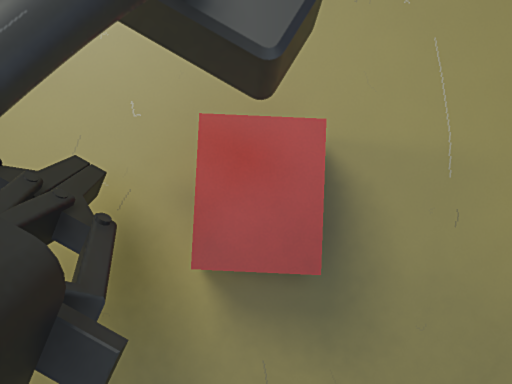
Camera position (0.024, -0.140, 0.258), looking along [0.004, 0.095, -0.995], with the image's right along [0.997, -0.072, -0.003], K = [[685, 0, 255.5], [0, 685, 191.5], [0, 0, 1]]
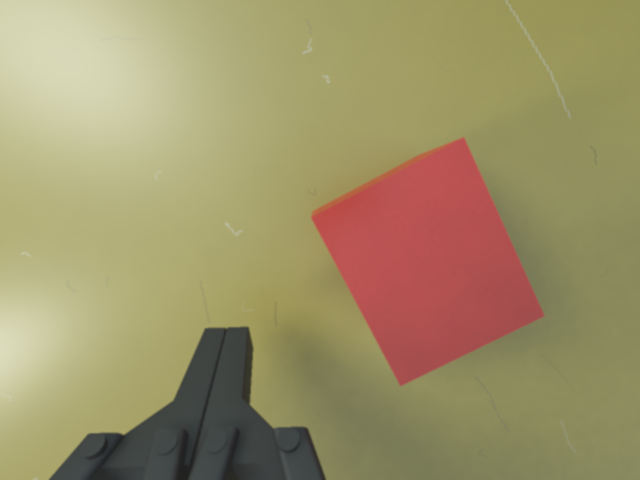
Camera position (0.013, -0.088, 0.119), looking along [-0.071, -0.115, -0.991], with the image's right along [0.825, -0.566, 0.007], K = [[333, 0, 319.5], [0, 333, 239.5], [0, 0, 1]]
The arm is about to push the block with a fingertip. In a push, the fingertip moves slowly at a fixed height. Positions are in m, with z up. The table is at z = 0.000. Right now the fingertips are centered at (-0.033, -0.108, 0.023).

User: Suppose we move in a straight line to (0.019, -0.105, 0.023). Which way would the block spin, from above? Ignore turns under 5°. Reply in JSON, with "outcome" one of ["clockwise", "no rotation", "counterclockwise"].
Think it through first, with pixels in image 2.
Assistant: The push goes from (229, 338) to (371, 230).
In image 2, it goes mostly right.
The center of mass is at (411, 255). Projected to the push's height, it's at (417, 259).
The push's line passes above the center of mass.
Pushing right, above the center of mass, turns it clockwise.
Answer: {"outcome": "clockwise"}

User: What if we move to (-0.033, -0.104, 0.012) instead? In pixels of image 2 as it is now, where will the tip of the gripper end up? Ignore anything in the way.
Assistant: (230, 313)

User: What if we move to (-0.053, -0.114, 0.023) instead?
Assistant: (189, 388)

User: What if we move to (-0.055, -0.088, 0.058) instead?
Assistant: (32, 393)

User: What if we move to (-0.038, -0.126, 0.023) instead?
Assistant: (252, 390)
